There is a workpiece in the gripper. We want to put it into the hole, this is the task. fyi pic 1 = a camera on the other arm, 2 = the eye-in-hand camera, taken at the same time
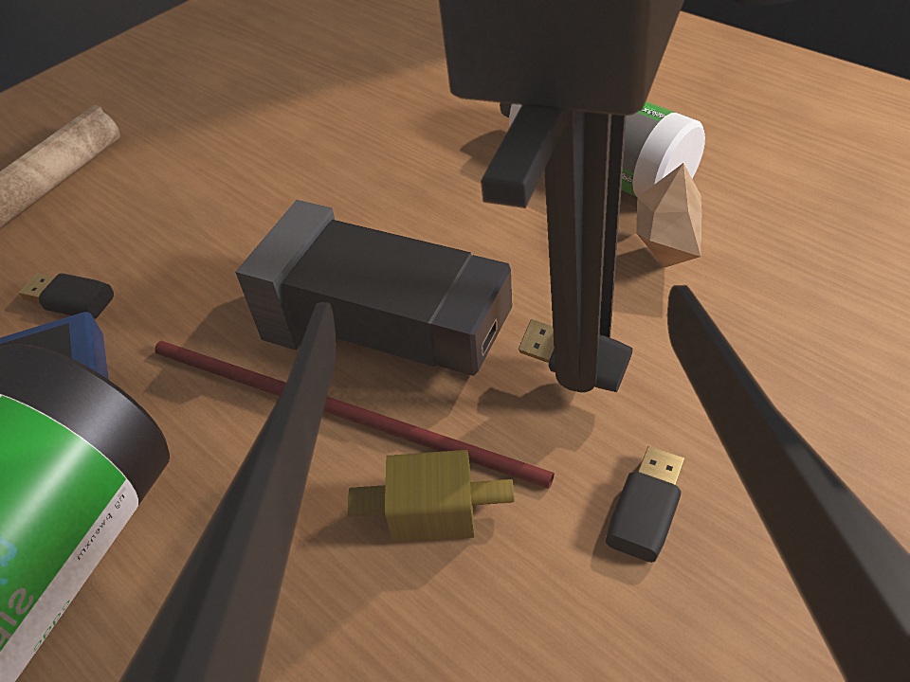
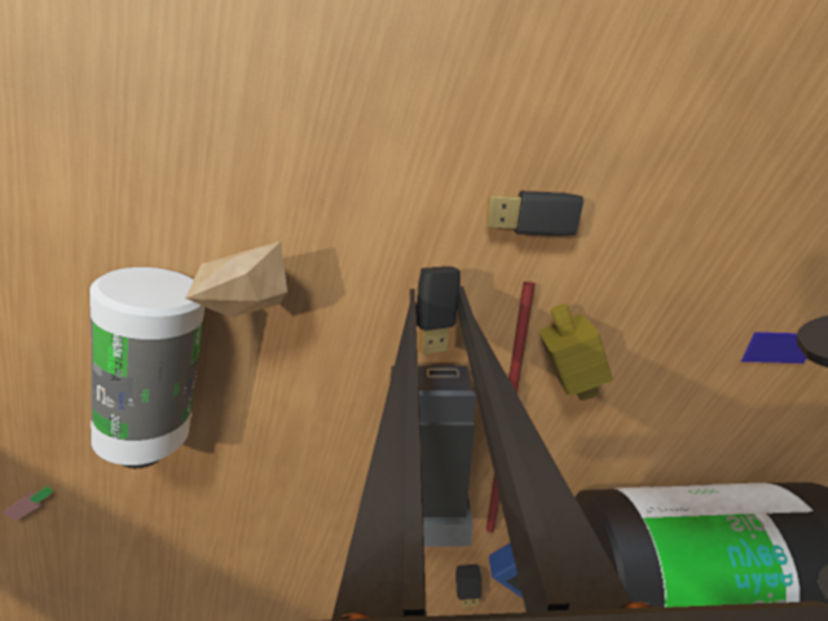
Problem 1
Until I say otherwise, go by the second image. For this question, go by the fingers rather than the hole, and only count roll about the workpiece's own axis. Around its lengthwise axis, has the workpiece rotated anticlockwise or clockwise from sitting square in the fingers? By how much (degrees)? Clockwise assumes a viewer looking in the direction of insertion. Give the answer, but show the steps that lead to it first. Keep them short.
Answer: Across its leading end, its midline runs from (420, 352) to (445, 348)
Square in the fingers, that would run from (418, 349) to (446, 351)
So it's rolled about 24° anticlockwise
Final answer: anticlockwise, 24°
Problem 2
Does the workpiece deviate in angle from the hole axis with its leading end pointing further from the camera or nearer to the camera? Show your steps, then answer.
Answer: Leading end at (432, 350)
30 mm back along its center line: (439, 283)
If it were straight, that would be at (434, 284)
The difference has a component of 1.2 px further from the camera
At about 0.92 px/mm, that's 1.2 / 0.92 = 1.3 mm
Its back end leans asin(1.3 / 30) = 2° that way, so its leading end points nearer to the camera
Final answer: nearer
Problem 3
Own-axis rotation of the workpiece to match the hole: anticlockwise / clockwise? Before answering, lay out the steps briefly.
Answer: Across its leading end, its midline runs from (420, 352) to (445, 348)
Matched to the hole, that would run from (418, 349) to (446, 351)
So it's rolled about 24° anticlockwise
Final answer: clockwise
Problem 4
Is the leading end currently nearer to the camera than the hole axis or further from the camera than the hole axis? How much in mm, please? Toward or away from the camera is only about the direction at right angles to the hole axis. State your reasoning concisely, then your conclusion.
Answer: The second image: leading end at (432, 350), hole at (442, 373)
The first image: leading end at (525, 335), hole at (489, 337)
Let g be the gap along the axis, d the offset away from the second image's camera, and s the offset to the right in the second image
s ≈ -4.8 mm
In the second image it looks 9.2 mm out along the axis: 0.83 g + 0.56 d + 0.01 s = 9.2
In the first image it looks -3.8 mm across the axis (down is positive): 0.69 d + 0.72 s = -3.8
Solving: g = 11.5 mm, d = -0.5 mm
Final answer: nearer, 0.5 mm
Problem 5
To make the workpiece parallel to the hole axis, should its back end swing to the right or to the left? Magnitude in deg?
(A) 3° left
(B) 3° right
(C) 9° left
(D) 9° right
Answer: A
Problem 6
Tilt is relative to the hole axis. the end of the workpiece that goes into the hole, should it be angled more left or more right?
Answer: right
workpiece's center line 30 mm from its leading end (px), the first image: (607, 364)
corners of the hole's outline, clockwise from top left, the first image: (495, 320), (496, 329), (483, 354), (482, 345)
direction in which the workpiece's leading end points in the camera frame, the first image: [-0.89, -0.32, 0.32]
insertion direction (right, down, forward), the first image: [-0.91, -0.25, 0.32]
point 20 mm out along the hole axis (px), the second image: (444, 332)
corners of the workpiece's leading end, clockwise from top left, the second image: (417, 350), (442, 346), (447, 350), (422, 355)
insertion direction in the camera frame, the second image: [-0.01, 0.90, 0.43]
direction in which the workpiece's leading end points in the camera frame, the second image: [-0.07, 0.92, 0.39]
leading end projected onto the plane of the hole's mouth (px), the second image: (431, 373)
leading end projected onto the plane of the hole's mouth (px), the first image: (494, 327)
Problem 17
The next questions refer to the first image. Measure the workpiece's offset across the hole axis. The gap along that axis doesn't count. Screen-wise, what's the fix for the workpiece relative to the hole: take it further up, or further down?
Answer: Take it further down on the screen.
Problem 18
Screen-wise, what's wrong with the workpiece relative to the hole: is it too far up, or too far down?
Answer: It's too far up on the screen.
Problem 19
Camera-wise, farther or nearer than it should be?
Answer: Farther
